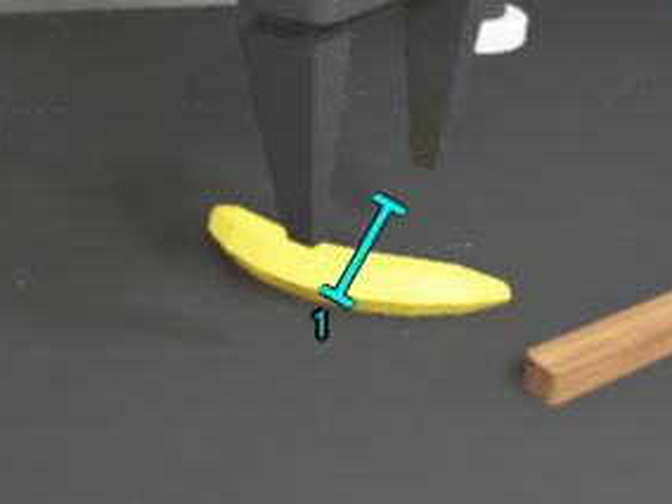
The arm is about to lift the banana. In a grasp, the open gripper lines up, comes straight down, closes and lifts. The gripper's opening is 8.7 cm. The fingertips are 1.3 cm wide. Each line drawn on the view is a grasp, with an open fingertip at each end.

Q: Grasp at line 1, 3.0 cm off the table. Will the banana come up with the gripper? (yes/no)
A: no
